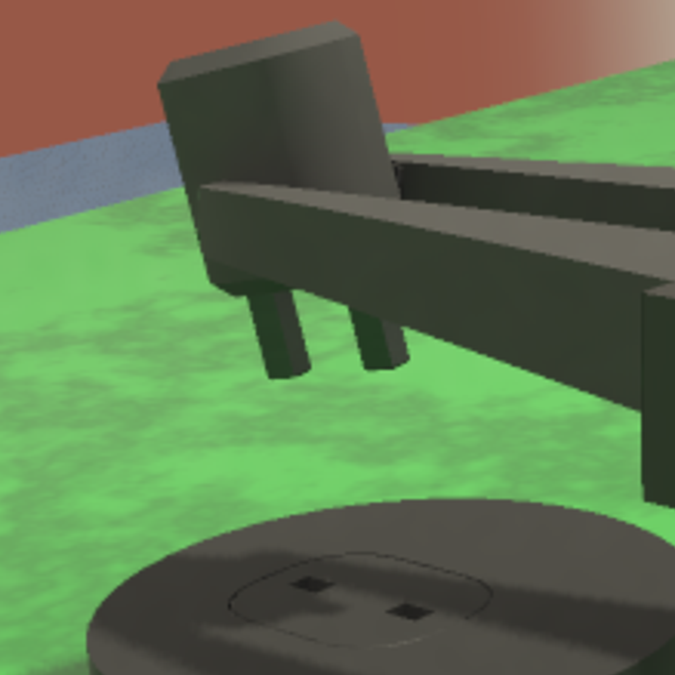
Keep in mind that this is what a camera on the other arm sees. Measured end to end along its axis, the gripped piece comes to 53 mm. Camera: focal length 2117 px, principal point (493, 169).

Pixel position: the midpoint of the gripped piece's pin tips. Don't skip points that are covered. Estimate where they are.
(338, 371)
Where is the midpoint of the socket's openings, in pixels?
(359, 598)
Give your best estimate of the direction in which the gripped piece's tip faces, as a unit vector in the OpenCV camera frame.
[0.24, 0.97, 0.09]
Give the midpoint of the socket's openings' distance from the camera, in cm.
34.3 cm
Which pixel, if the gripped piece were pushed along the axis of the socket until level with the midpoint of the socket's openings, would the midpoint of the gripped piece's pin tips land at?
(356, 595)
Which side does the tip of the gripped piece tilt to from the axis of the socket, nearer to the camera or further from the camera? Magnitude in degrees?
Nearer, 5 deg
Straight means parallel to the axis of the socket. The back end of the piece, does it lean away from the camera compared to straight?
Yes
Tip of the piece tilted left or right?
Right
